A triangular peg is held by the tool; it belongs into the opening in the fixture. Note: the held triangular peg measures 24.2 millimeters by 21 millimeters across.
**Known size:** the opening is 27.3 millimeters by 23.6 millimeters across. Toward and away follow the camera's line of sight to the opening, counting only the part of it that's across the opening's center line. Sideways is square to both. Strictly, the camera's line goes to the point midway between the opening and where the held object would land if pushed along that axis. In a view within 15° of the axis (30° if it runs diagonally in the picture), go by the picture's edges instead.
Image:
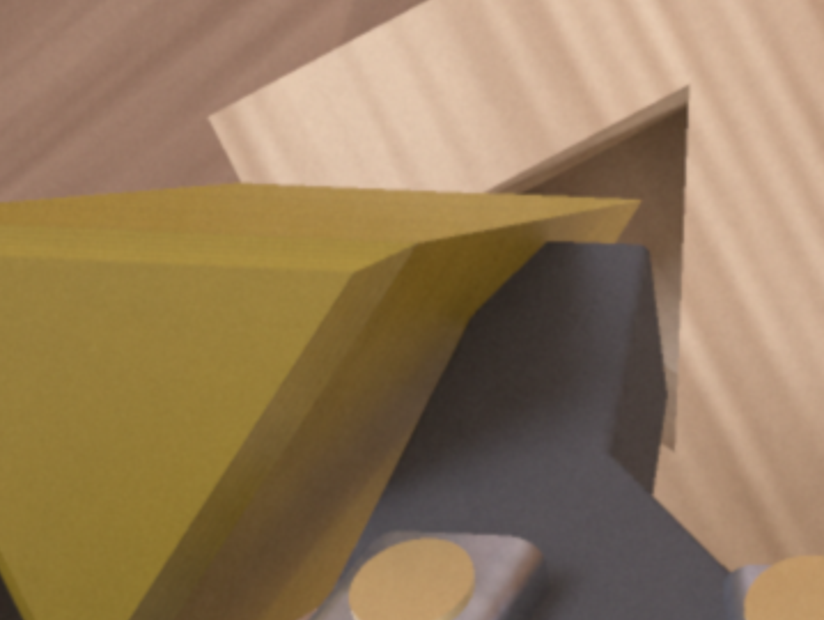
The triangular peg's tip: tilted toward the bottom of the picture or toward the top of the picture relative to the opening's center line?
Down
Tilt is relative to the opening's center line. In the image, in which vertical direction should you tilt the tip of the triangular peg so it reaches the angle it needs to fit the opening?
Up
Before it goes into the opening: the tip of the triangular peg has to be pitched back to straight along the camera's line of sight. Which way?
Toward the lens
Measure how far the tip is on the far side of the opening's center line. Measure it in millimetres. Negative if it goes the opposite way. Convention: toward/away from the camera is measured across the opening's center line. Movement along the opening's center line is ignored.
0
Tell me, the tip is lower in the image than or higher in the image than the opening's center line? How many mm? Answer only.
1 mm higher
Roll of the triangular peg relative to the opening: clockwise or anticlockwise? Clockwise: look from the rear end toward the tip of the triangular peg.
Clockwise
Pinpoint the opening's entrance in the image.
(576,263)
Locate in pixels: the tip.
(442,305)
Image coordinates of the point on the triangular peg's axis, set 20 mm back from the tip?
(290,350)
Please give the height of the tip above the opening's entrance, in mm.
23
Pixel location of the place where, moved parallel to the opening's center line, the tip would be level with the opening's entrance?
(571,256)
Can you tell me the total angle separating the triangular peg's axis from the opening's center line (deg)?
3
